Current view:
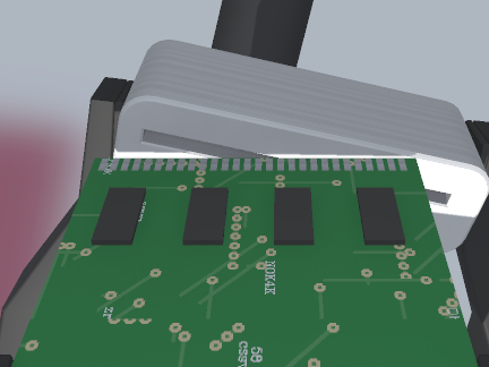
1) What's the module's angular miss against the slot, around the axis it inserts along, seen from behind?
14 degrees counterclockwise

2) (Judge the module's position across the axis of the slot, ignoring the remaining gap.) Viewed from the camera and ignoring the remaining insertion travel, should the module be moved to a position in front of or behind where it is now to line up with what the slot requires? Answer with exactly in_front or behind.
behind

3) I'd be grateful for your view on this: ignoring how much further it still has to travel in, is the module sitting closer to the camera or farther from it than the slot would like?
closer

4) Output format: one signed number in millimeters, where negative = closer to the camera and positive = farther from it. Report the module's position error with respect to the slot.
-3.1

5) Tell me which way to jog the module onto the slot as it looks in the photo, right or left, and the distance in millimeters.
Right, 8.3 millimeters

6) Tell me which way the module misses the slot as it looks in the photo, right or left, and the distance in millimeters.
Left, 8.3 millimeters
